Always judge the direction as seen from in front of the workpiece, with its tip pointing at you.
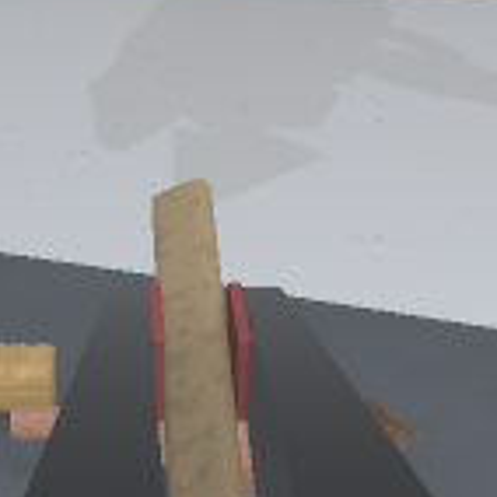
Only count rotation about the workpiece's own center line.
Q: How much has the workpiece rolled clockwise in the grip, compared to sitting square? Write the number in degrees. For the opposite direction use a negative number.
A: 29
